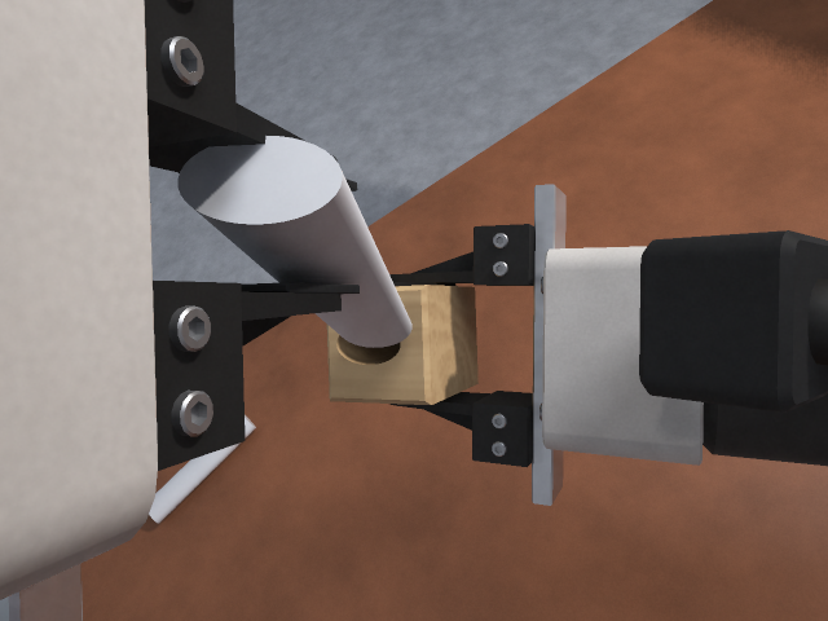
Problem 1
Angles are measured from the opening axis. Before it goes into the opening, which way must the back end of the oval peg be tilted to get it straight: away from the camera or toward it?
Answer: The back end must be tilted 20° away from the camera.

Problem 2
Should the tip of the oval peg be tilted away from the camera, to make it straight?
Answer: No

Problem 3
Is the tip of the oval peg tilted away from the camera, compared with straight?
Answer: Yes

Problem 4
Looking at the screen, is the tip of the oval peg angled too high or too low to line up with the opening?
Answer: Too low

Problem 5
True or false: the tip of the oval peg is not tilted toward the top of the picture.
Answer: True

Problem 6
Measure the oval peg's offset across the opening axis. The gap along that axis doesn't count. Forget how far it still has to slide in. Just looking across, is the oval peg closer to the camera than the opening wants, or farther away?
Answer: closer

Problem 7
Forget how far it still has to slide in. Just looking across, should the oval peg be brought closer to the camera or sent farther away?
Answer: farther away

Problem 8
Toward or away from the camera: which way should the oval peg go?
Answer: Away from the camera

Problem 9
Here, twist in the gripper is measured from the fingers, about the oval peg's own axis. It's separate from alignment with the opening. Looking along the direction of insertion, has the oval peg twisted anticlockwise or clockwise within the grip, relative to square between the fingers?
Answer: clockwise

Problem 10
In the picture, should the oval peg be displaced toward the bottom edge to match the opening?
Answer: Yes

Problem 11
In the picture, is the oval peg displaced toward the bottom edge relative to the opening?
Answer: No
